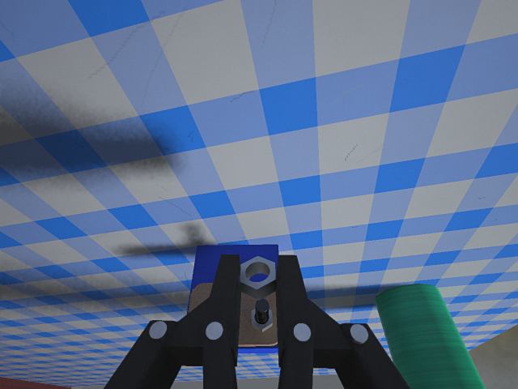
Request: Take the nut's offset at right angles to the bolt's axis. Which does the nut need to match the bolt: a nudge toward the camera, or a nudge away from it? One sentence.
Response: It needs a nudge away from the camera.

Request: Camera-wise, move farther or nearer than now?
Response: Farther

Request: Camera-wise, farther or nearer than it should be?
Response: Nearer

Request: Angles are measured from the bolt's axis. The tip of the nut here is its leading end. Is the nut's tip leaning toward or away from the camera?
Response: It's leaning toward the camera.

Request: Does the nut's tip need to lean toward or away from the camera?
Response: It needs to lean away from the camera.

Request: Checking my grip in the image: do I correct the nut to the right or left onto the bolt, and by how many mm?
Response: Right, 1.6 mm

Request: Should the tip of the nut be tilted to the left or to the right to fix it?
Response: The tip should be tilted to the left.

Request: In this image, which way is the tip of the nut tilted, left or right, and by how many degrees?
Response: Right, 7 degrees
